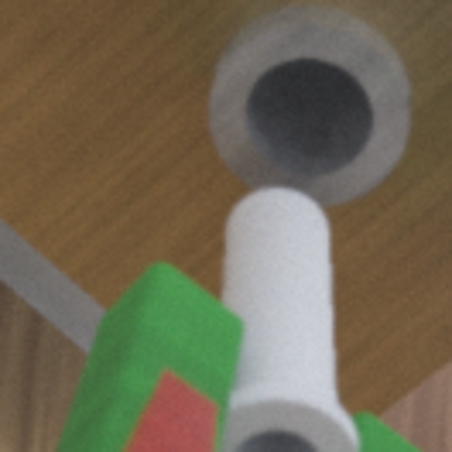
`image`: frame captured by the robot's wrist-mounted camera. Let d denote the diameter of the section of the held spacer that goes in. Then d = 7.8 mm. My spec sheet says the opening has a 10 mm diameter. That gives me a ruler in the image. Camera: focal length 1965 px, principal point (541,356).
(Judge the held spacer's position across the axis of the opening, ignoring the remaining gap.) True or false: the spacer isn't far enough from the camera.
False
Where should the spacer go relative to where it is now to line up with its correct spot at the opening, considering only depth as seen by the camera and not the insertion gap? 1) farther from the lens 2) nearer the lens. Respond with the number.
2
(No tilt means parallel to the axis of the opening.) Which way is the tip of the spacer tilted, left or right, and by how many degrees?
Left, 4.1 degrees
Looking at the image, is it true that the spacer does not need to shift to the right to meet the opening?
No
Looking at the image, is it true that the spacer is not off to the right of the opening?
Yes
